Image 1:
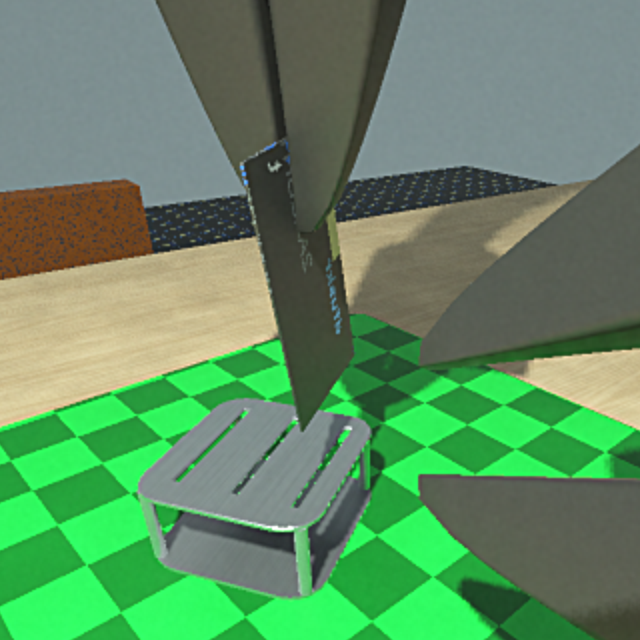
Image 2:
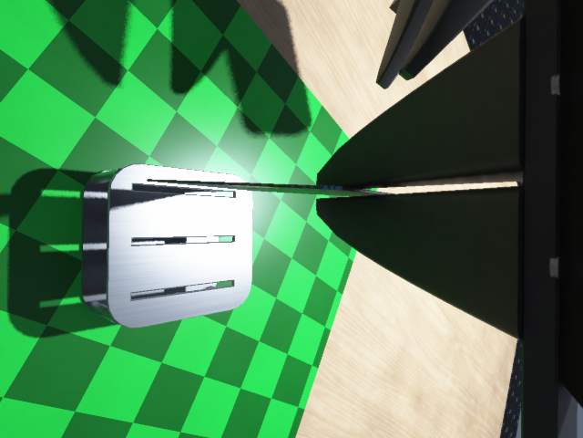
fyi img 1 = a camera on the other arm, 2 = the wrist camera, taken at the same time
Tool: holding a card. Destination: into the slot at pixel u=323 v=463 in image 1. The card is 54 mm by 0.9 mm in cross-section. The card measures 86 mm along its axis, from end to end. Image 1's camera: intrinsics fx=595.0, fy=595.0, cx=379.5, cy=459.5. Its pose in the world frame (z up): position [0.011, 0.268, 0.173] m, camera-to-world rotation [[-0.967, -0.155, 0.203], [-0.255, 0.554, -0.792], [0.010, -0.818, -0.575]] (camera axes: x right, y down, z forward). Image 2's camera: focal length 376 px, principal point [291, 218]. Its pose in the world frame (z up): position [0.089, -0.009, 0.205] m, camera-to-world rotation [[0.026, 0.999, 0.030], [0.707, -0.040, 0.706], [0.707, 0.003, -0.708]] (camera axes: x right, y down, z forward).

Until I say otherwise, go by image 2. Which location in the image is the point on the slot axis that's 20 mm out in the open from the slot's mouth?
[211, 189]
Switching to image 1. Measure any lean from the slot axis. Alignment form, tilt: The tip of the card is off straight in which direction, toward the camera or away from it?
The tip is off straight by 3.2° away from the camera.
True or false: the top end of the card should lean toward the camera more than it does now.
False
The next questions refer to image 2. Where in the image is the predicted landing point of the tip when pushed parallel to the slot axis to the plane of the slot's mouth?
[173, 189]
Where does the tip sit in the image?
[205, 185]
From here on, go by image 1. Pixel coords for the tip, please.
[330, 390]
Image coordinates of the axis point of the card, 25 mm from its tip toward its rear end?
[319, 330]
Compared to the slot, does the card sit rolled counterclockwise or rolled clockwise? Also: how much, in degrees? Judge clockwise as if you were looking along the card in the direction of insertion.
0.0°
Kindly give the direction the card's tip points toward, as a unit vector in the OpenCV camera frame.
[0.10, 0.77, 0.63]
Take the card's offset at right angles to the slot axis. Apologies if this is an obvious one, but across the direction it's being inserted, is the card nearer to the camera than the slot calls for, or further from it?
further
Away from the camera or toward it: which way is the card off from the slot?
away
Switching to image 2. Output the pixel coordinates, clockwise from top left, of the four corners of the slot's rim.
[133, 184], [234, 192], [234, 196], [133, 190]
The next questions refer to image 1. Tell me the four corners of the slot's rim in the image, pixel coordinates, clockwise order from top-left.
[345, 427], [351, 428], [297, 506], [290, 505]
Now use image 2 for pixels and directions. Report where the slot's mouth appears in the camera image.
[189, 191]
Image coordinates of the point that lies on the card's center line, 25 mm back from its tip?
[245, 187]
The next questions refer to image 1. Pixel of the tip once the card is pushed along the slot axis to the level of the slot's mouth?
[332, 452]
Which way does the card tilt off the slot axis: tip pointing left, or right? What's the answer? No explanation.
right
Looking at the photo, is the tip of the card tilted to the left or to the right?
To the right.
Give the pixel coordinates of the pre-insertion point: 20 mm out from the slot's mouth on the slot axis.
[321, 419]
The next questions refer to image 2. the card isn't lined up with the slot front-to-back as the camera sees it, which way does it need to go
back, away from the camera
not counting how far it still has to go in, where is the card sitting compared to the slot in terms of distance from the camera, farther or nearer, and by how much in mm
nearer, 8.3 mm
